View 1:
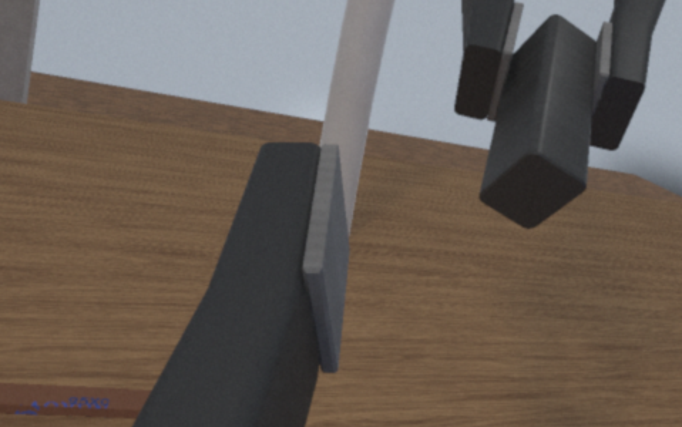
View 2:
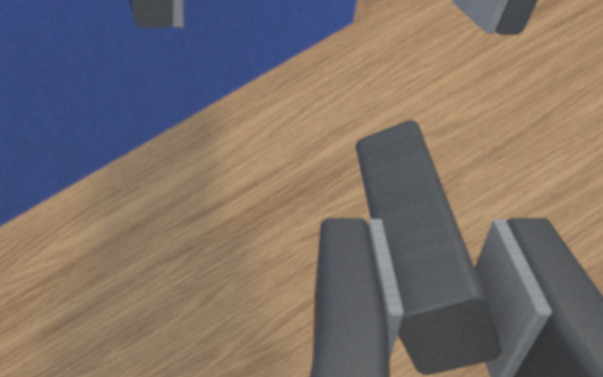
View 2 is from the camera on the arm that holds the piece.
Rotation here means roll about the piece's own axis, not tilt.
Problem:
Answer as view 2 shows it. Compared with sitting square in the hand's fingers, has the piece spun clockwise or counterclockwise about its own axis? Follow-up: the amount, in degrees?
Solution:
25 degrees counterclockwise
